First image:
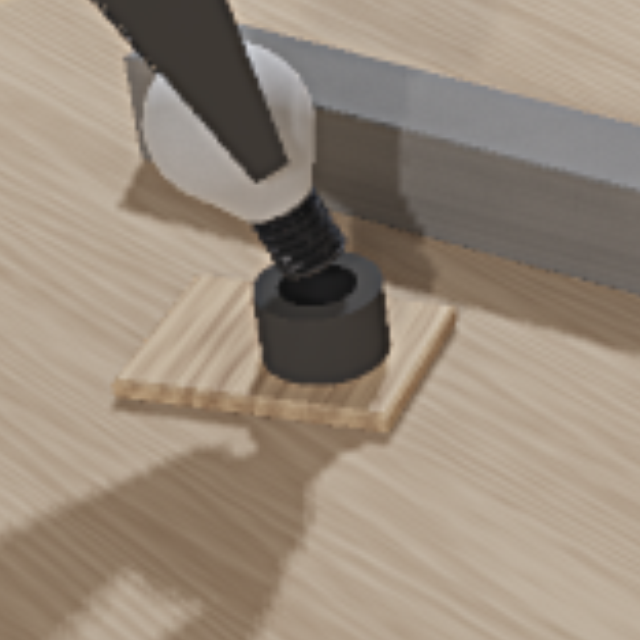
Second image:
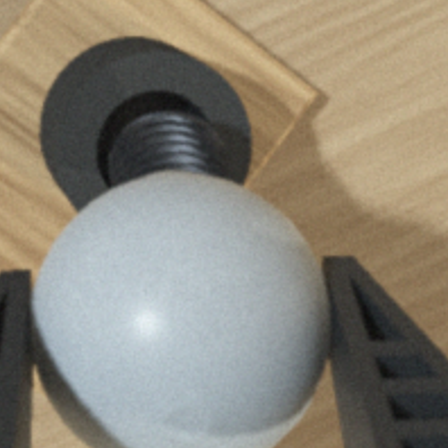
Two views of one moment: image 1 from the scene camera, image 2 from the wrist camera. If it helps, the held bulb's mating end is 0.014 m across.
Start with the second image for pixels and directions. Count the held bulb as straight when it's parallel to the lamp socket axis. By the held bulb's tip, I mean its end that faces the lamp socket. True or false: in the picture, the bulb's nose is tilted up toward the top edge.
True
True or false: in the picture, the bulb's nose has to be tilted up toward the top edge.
False
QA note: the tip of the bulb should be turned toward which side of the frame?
Left
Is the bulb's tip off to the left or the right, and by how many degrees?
The right, 10°
